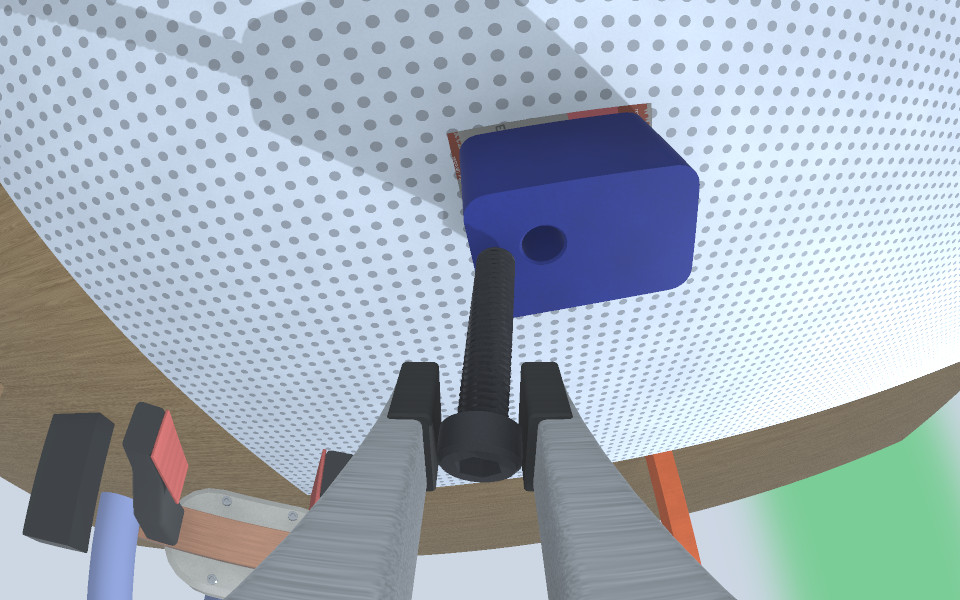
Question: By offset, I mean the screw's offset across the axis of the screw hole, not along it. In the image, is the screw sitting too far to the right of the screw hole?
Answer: No
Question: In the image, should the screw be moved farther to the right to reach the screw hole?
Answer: Yes
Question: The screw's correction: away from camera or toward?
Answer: Toward the camera.
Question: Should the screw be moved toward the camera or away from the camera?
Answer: toward the camera
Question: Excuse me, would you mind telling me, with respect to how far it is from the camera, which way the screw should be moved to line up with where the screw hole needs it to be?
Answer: Nearer the camera
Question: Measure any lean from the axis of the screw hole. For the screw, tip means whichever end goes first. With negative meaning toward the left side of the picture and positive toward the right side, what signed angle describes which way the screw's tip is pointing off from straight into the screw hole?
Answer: +9°
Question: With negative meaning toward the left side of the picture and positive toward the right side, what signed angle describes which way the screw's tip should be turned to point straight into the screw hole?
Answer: -9°
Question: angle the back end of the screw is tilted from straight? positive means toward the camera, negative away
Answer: -4°
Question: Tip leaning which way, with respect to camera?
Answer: Toward the camera.
